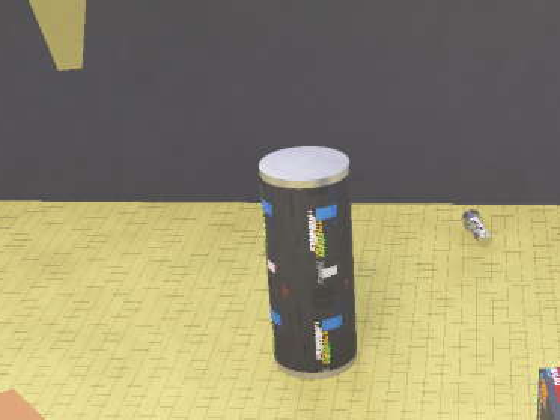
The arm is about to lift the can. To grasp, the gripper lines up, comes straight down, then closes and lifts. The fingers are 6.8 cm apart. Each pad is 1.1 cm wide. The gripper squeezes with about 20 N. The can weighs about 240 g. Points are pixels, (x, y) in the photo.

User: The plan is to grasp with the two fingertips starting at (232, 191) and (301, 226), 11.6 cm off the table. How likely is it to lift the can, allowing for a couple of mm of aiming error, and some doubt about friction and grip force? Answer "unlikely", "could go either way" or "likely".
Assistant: unlikely
